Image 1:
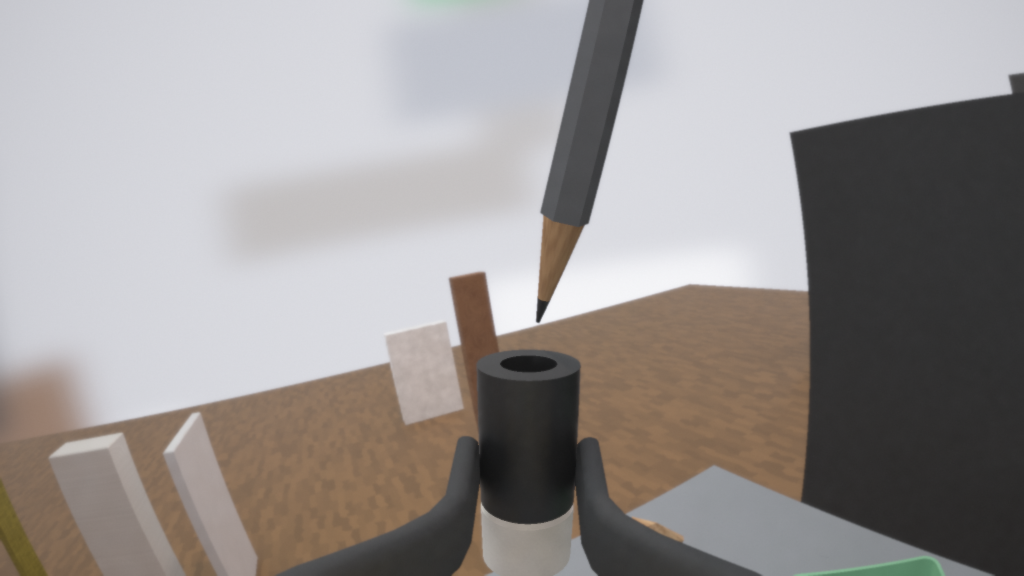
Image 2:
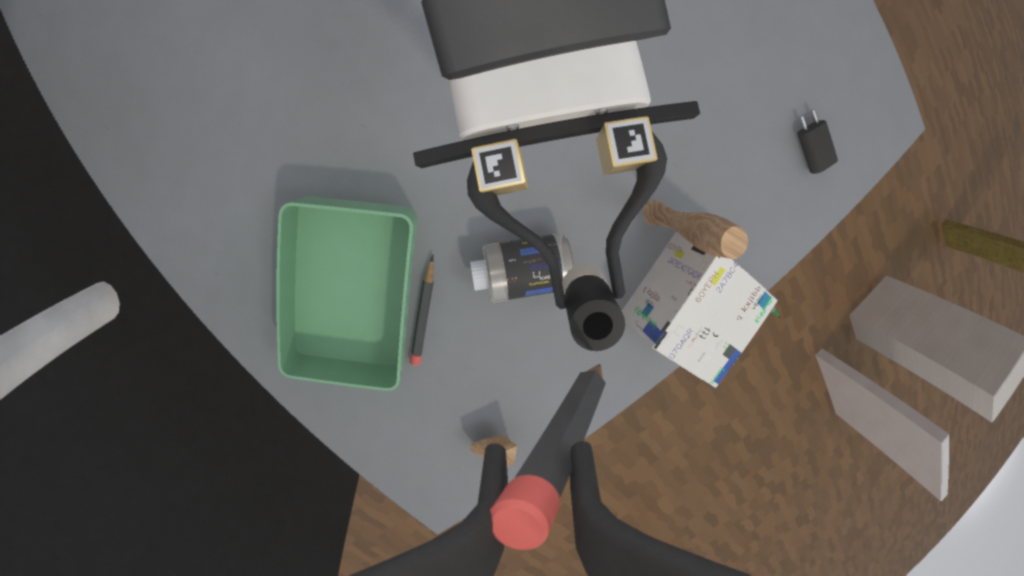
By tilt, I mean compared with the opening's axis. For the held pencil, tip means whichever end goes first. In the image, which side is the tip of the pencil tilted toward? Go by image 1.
Left

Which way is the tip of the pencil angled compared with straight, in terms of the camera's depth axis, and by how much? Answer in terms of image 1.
Away from the camera, 15°

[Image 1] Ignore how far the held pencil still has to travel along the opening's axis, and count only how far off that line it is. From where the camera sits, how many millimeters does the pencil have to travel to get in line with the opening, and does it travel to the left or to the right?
1.8 mm, to the left

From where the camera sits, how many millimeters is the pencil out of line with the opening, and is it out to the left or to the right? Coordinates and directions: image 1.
1.8 mm, to the right

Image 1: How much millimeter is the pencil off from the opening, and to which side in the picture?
1.8 mm to the right

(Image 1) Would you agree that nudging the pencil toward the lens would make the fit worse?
No

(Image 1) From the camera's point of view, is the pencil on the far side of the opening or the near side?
The far side
